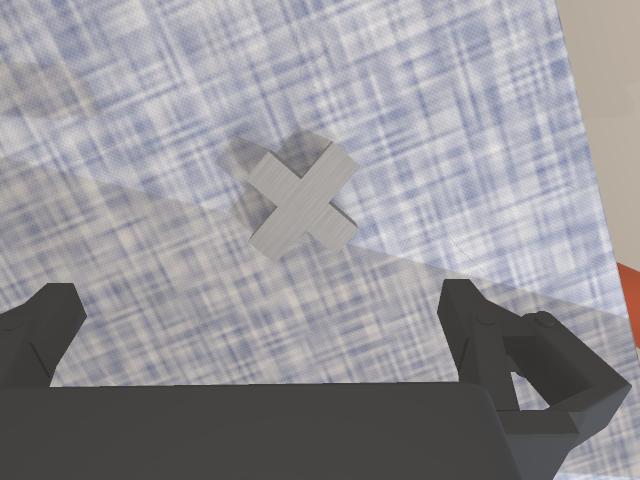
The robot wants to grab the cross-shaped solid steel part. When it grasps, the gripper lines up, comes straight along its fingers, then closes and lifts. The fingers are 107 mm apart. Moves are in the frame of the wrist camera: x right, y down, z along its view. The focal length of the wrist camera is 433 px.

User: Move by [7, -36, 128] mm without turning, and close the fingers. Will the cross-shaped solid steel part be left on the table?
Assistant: No

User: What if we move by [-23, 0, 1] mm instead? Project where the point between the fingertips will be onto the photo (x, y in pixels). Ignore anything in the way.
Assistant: [184, 298]

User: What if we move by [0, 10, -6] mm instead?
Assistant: [257, 337]

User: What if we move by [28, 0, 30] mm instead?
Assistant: [347, 287]

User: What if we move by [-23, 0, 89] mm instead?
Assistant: [240, 274]

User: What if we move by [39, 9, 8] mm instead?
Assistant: [386, 322]

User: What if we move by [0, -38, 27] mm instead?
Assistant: [271, 182]

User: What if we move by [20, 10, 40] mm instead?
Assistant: [326, 311]

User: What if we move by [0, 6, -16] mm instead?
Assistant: [253, 328]
